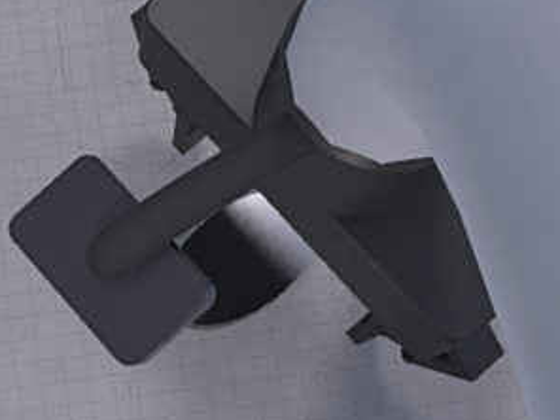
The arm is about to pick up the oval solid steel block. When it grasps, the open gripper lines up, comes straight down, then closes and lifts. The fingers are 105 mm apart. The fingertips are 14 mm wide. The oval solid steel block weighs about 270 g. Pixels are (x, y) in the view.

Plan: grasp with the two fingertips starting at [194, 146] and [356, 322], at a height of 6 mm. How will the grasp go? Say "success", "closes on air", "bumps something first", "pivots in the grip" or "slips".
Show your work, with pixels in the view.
Way in: clear.
The fingers overlap it by 6 mm from their tips.
Width at the pads: 42 mm
Once gripped, the pads press on it about 15° from head-on.
Weight: about 270 g
Center of mass: [241, 259], 19 mm horizontally from the middle of where it's gripped
The pads can hold that.
Answer: success
